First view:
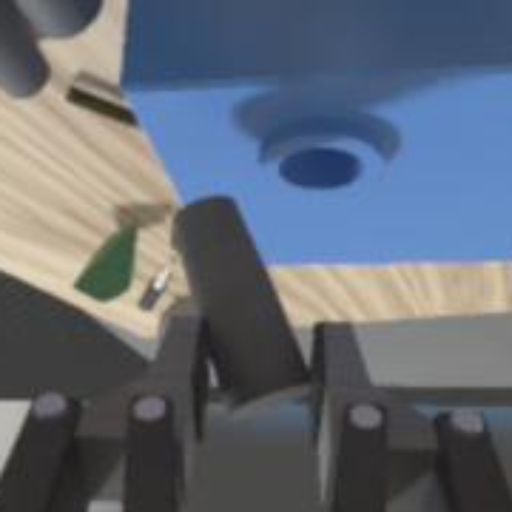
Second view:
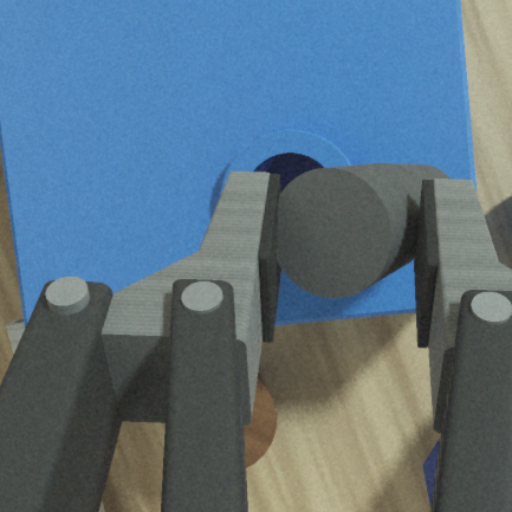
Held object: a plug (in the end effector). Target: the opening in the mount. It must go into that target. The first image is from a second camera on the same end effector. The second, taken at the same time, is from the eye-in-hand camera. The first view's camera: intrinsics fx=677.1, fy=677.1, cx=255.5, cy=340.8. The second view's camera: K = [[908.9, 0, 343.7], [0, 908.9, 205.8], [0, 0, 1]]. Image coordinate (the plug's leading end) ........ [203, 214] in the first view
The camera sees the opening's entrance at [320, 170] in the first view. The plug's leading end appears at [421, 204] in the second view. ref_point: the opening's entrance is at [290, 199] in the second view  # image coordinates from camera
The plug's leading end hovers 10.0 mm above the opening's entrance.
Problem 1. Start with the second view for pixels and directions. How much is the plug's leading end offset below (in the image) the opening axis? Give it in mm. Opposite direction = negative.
-0.2

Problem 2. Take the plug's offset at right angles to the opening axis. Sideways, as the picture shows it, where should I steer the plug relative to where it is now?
Further left

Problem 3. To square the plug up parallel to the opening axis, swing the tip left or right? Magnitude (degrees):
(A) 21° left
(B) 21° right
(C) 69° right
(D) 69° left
A

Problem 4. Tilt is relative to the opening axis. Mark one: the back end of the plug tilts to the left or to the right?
left
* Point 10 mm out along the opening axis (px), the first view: [320, 215]
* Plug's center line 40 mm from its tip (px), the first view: [272, 401]
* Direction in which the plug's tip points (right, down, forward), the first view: [-0.33, -0.91, 0.25]
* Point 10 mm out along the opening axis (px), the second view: [286, 205]
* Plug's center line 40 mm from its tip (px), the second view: [329, 233]
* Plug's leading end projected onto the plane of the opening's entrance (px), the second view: [417, 198]
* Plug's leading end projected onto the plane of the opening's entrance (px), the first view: [206, 168]

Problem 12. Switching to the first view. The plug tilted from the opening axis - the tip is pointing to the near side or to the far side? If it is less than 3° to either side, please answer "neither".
neither

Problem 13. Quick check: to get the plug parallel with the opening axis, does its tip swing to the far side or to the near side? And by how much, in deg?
Near side, 1°
